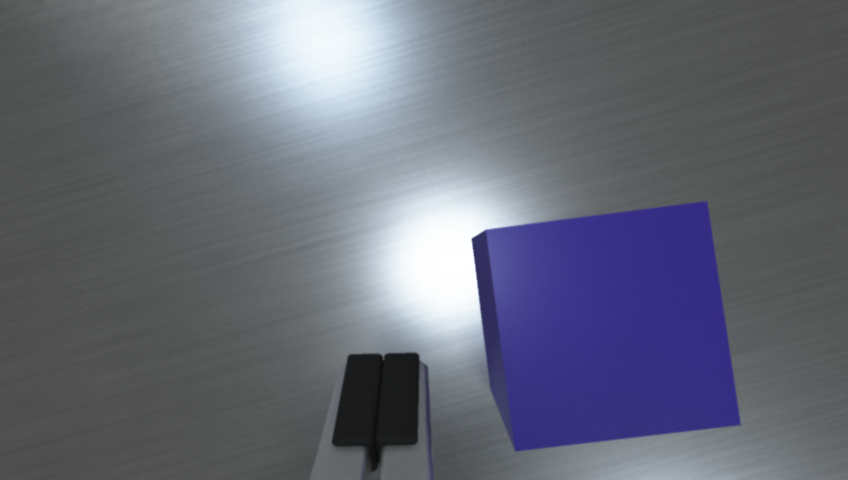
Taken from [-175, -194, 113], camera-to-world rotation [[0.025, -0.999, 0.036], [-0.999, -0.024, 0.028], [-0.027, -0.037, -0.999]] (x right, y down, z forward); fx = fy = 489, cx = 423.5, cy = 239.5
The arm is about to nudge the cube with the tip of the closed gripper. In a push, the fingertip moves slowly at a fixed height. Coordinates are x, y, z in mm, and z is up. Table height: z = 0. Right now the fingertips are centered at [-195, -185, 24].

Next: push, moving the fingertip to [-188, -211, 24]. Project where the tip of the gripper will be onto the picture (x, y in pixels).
[526, 332]

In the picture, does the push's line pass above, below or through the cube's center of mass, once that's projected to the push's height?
Through it

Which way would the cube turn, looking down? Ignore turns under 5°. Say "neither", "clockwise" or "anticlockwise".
neither

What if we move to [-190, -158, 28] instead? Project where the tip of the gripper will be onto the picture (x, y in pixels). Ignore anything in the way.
[227, 342]

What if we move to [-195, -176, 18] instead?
[338, 358]
